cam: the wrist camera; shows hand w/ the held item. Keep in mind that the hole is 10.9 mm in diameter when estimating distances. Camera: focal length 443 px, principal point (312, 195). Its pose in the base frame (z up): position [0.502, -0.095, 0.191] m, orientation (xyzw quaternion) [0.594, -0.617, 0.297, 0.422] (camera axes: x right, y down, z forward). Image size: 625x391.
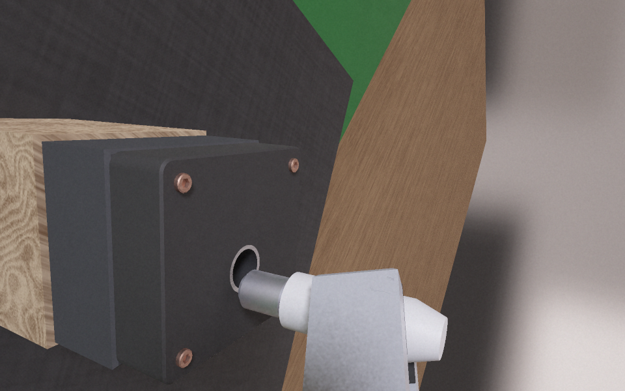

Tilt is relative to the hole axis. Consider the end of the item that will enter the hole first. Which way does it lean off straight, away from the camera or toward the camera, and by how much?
Toward the camera, 2.7°
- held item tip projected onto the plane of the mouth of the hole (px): (236, 284)
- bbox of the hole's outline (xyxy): [232, 249, 257, 288]
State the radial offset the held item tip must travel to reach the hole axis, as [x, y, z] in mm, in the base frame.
[3.5, -3.6, 0.0]
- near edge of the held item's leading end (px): (239, 286)
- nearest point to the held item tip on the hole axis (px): (254, 271)
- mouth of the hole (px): (245, 268)
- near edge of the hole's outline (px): (233, 265)
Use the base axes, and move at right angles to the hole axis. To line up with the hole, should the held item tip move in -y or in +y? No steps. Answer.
-y
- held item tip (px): (246, 287)
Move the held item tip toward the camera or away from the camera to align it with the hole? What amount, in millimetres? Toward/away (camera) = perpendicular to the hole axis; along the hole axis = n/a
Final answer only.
1.8 mm away
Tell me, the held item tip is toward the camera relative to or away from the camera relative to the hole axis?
toward
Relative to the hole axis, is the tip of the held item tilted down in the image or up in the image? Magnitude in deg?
1.2° down
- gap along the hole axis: 3.2 mm
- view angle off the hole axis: 55.6°
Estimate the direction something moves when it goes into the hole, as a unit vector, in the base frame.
[0.00, 0.00, -1.00]
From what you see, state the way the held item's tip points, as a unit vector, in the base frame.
[0.00, 0.05, -1.00]
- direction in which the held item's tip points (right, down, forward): [-0.90, -0.13, 0.42]
